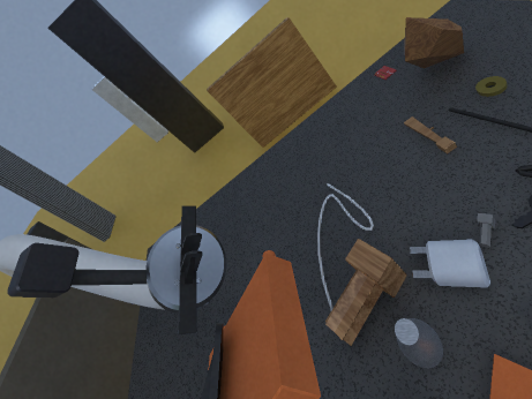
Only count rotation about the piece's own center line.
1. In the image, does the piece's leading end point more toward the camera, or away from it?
Away
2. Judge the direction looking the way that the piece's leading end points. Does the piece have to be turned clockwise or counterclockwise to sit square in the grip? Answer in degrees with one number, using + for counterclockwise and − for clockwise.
24
